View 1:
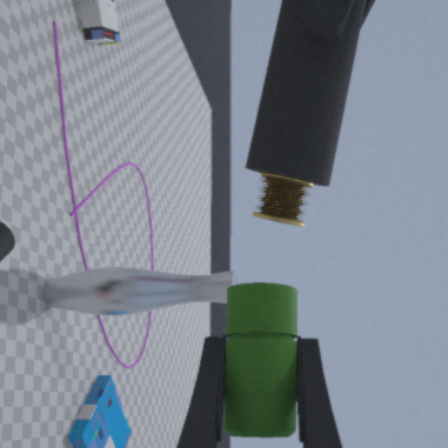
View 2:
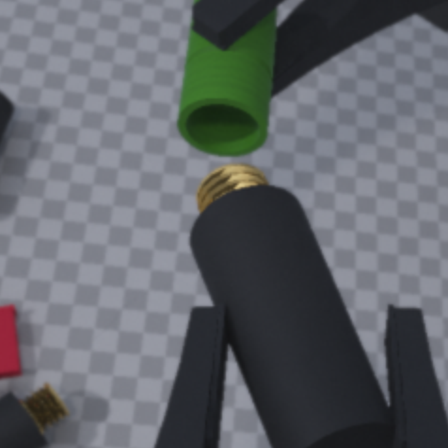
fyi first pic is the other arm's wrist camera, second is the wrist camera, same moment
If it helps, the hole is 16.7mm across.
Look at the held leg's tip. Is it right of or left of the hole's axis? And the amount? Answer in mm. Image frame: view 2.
3.1 mm right
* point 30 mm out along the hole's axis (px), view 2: (210, 243)
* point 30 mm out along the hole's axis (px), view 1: (263, 191)
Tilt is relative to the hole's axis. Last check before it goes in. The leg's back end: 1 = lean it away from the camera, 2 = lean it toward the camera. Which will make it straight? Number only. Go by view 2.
1
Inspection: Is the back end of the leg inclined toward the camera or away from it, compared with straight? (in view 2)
The back end is inclined 15° toward the camera.
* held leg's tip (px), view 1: (278, 221)
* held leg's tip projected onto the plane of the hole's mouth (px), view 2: (238, 117)
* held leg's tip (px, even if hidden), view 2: (231, 190)
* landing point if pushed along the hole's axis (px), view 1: (277, 288)
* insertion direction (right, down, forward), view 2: [0.03, -0.90, 0.44]
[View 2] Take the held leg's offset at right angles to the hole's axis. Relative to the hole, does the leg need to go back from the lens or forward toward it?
Back from the lens, 4.8 mm.
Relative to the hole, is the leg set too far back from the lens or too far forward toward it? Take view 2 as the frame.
Too far forward toward the lens, 4.8 mm.
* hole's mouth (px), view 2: (222, 129)
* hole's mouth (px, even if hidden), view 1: (262, 290)
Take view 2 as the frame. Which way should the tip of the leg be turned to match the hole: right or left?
Right
